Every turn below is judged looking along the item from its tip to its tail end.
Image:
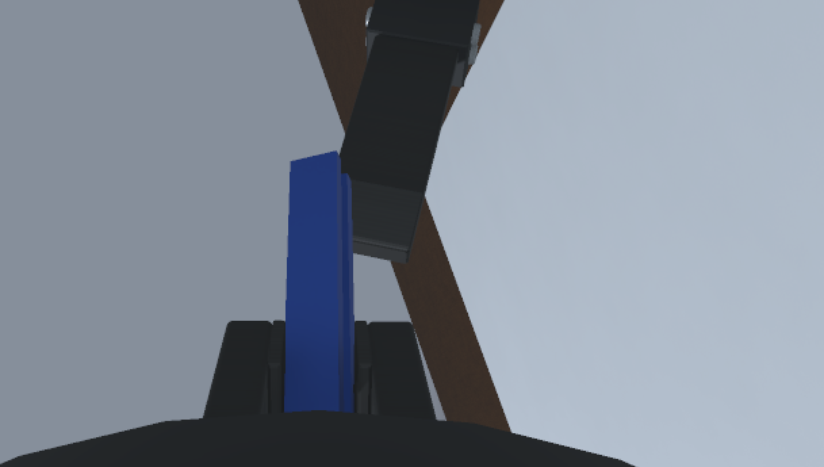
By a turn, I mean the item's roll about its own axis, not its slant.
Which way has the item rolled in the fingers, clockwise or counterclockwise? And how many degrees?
Clockwise, 19 degrees

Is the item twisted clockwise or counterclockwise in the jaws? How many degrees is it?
Clockwise, 19 degrees
